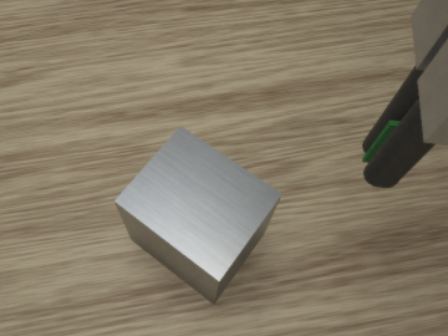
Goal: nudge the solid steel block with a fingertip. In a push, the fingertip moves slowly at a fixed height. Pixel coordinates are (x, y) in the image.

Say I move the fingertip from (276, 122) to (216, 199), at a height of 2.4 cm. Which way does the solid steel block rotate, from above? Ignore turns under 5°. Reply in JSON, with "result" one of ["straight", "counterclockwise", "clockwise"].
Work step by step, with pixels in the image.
In the image, it goes mostly down.
The center of mass is at (198, 219).
The push's line passes through the center of mass.
Pushing down, through the center of mass, slides it with almost no turn.
Answer: {"result": "straight"}
